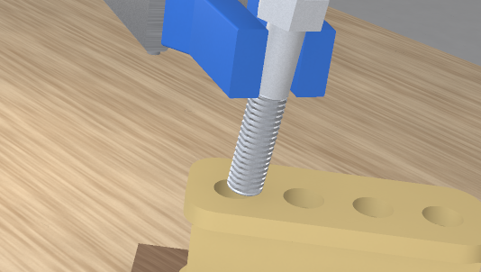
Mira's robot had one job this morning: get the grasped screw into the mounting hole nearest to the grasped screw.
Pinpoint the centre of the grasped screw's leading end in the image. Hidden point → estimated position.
[244, 186]
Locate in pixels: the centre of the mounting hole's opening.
[234, 189]
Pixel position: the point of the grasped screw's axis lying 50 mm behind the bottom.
[281, 46]
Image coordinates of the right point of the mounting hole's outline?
[254, 191]
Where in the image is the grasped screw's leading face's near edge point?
[243, 195]
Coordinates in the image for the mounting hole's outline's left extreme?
[213, 186]
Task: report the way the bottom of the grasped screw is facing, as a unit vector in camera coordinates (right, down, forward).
[-0.21, 0.85, 0.48]
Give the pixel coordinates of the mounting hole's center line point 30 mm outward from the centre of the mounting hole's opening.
[246, 103]
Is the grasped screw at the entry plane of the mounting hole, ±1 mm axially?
Yes
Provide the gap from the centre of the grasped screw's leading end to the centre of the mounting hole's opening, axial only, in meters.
0.0008 m
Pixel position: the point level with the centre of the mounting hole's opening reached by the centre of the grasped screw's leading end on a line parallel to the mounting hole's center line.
[244, 188]
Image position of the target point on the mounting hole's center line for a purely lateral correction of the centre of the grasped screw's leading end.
[234, 186]
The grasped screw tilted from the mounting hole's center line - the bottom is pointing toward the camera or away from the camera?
Away
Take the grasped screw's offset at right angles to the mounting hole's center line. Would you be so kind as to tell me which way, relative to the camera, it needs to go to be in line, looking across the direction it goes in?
Toward the camera
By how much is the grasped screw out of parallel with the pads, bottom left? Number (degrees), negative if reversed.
3.4
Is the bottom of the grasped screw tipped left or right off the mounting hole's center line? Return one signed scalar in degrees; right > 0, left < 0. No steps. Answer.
-5.8
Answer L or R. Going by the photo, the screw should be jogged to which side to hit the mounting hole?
L
